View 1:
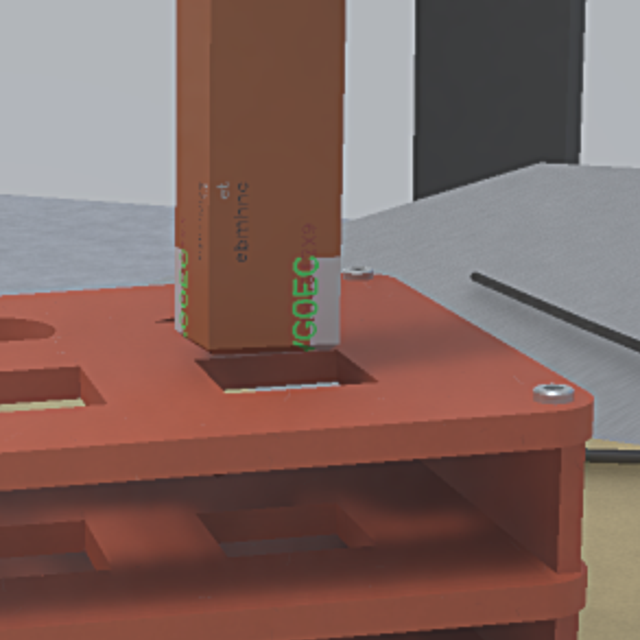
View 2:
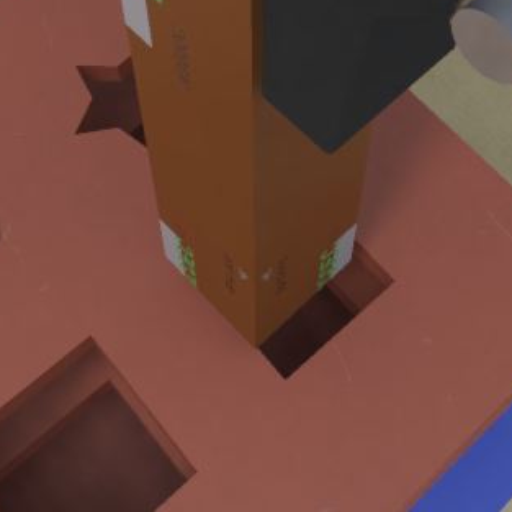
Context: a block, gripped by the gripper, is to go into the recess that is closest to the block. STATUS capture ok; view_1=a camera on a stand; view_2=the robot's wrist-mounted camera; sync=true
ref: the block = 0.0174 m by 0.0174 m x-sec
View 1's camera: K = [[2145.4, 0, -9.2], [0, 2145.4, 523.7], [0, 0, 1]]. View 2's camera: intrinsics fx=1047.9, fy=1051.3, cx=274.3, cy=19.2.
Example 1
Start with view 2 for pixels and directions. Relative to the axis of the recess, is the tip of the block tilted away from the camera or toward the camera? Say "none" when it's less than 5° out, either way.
none
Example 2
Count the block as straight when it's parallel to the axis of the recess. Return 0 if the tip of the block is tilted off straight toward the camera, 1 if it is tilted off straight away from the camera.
0
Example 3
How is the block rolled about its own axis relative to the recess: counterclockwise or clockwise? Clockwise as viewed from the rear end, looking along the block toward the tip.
Counterclockwise
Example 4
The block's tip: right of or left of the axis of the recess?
Left
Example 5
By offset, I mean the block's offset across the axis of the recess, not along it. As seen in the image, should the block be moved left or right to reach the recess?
Right
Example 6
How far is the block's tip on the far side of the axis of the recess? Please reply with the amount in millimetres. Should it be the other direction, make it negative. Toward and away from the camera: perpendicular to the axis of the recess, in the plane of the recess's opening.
0.4
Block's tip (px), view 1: [254, 343]
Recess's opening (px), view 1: [283, 370]
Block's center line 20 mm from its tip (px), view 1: [256, 191]
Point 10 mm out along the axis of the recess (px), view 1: [283, 296]
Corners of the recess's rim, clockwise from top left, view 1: [193, 359], [337, 349], [380, 382], [226, 393]
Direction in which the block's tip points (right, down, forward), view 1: [0.02, 0.97, 0.24]
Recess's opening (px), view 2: [291, 273]
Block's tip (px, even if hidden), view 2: [258, 261]
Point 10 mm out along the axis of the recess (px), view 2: [293, 246]
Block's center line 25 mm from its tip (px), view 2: [257, 170]
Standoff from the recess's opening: 3.2 mm
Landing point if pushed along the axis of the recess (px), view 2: [258, 269]
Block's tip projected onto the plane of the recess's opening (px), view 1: [255, 366]
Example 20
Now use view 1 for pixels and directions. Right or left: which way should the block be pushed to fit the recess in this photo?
It should be pushed to the right.
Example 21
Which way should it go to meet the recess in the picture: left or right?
Right
